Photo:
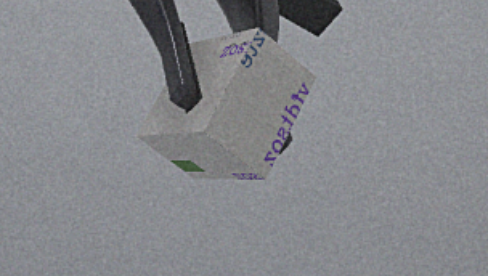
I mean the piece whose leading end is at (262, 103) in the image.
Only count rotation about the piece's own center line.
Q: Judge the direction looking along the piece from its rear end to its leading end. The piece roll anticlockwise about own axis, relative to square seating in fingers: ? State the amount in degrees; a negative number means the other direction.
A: 11
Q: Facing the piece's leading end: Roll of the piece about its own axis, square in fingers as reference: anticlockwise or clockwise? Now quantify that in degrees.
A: 11° clockwise
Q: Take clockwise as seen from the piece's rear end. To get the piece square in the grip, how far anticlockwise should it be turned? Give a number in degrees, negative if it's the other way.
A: -11
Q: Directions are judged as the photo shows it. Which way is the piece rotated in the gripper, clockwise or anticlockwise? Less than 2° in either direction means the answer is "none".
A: clockwise
